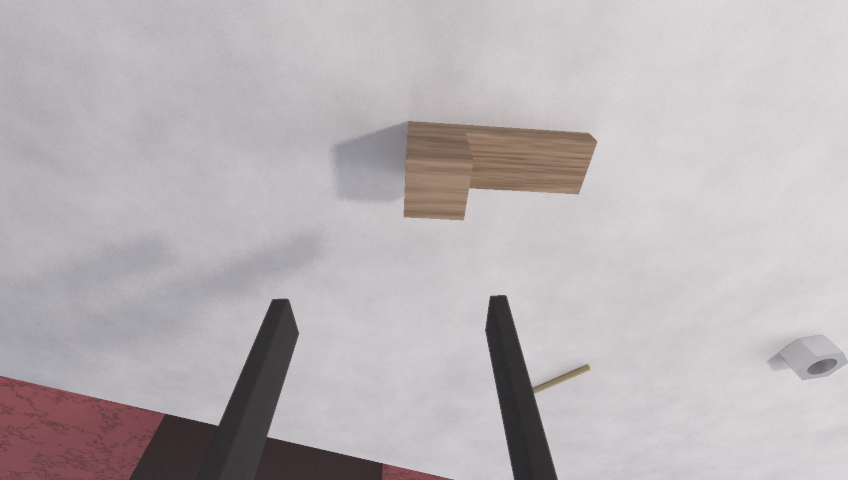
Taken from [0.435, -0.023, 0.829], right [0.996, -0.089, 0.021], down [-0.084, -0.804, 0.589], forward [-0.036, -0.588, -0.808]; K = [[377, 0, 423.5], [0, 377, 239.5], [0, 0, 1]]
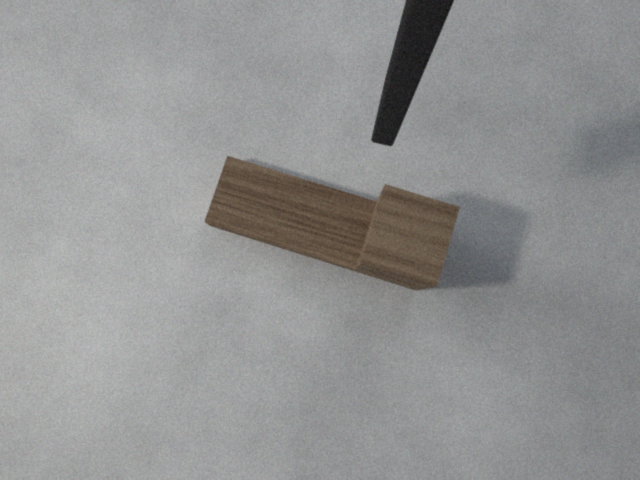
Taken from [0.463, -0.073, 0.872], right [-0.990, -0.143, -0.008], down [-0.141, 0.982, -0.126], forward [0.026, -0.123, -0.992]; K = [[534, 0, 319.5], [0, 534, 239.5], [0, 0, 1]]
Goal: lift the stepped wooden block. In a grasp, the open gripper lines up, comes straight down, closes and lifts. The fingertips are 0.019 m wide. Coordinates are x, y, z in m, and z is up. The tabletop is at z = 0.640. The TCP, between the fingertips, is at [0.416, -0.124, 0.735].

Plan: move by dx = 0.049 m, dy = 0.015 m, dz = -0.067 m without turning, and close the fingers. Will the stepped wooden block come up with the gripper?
No

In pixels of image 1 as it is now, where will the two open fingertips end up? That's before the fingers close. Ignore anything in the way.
[423, 179] and [568, 178]
